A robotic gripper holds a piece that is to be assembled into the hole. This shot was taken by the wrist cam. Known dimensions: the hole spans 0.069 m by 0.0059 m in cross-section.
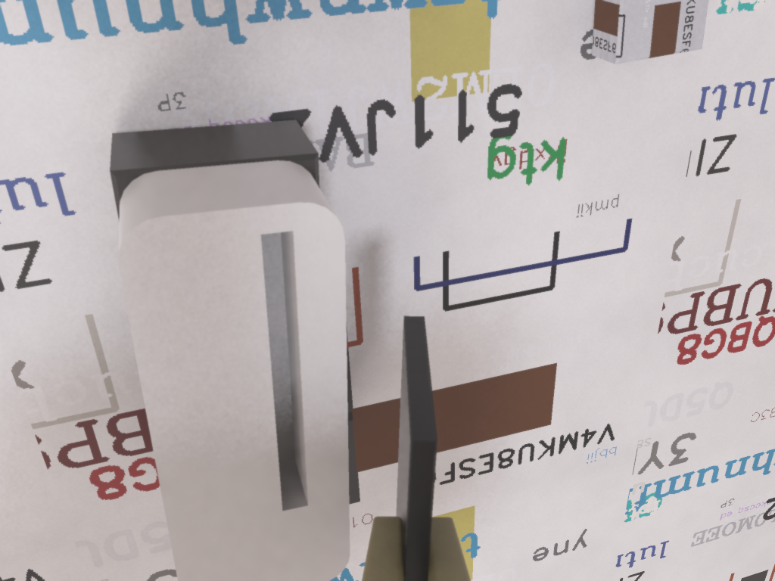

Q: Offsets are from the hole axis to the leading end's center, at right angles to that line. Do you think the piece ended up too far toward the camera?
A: No
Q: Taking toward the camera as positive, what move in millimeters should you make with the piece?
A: 25.3 mm
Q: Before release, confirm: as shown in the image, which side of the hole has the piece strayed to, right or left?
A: Right
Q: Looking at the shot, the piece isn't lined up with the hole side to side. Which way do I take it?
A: Left
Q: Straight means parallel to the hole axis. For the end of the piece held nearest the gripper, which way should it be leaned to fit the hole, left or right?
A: right
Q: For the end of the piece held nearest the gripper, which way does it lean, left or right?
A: left
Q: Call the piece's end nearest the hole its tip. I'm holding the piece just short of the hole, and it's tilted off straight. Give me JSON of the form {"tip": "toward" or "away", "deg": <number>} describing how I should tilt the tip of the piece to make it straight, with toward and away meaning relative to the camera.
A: {"tip": "toward", "deg": 7}
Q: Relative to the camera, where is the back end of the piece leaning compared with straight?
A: Toward the camera
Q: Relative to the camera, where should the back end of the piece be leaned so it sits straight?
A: Away from the camera
